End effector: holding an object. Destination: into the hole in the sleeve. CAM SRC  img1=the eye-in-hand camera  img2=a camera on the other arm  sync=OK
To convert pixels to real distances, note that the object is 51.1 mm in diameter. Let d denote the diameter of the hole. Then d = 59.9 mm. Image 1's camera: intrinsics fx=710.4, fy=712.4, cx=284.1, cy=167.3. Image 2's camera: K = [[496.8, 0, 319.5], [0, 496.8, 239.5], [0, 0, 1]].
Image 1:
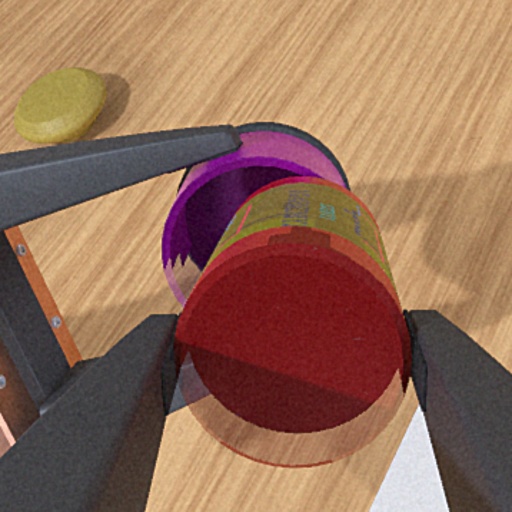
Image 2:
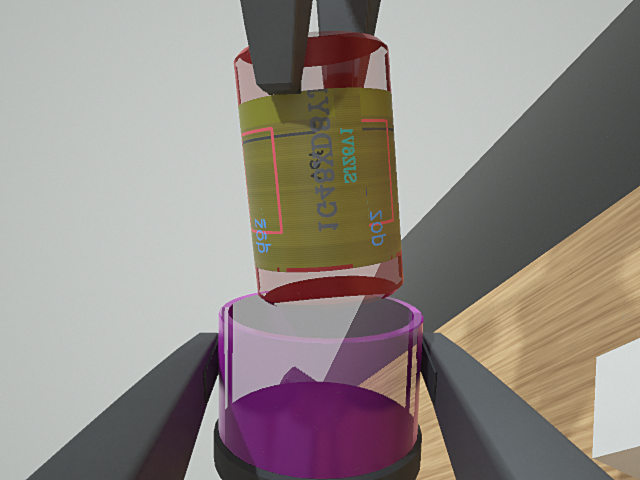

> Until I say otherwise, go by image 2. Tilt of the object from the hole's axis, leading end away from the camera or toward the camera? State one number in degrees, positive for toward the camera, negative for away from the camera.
-1.2
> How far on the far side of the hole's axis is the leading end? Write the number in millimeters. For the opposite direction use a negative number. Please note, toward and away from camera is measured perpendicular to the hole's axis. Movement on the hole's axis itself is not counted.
14
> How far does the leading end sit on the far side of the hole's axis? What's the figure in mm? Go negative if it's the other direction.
14
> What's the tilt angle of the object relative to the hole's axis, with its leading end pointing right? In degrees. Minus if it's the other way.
6.4
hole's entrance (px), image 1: [260, 253]
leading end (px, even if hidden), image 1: [303, 252]
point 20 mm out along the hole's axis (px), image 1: [258, 278]
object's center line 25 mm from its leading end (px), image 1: [300, 277]
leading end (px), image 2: [330, 290]
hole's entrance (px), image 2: [321, 309]
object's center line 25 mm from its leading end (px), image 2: [324, 220]
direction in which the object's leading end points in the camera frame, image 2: [0.09, 0.99, 0.14]
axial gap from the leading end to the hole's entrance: 3 mm
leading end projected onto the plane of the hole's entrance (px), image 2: [330, 299]
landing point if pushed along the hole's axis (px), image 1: [303, 248]
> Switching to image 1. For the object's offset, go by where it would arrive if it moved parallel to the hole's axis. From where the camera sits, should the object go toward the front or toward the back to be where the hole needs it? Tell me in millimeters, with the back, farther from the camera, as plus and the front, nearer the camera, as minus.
+2 mm
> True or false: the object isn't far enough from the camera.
True
